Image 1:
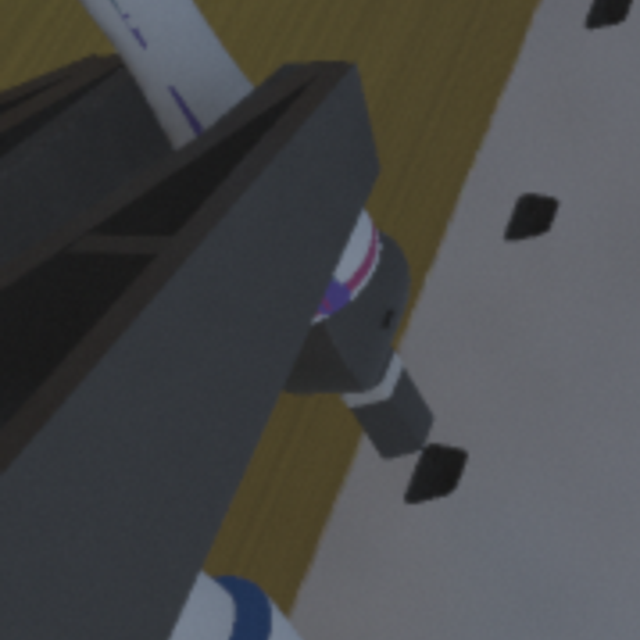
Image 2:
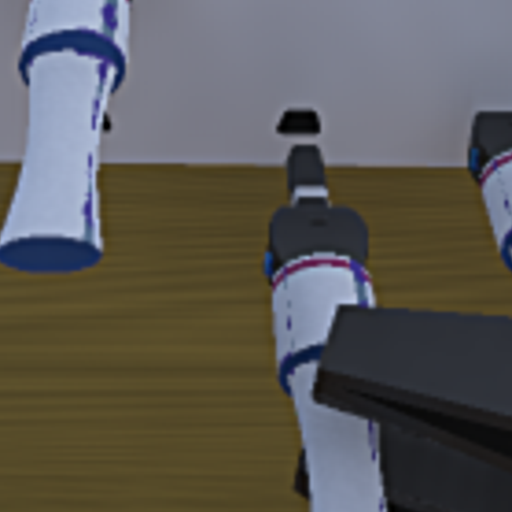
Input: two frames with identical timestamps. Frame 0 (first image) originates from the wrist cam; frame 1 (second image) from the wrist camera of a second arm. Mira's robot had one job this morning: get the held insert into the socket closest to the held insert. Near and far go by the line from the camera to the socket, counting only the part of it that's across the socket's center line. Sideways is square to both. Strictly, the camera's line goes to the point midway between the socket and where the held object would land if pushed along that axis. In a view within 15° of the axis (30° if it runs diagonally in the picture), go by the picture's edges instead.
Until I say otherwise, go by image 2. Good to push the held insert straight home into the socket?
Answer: Yes. It's lined up and straight, so push it straight in.
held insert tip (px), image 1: (410, 434)
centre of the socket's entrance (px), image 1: (437, 472)
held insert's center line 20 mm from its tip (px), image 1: (317, 284)
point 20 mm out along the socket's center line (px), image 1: (349, 330)
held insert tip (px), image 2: (304, 154)
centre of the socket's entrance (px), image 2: (299, 122)
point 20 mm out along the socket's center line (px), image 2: (313, 233)
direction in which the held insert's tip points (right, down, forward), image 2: [-0.05, -0.49, 0.87]
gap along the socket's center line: 6.0 mm
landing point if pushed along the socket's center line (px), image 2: (301, 123)
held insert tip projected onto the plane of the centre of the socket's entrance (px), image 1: (435, 475)
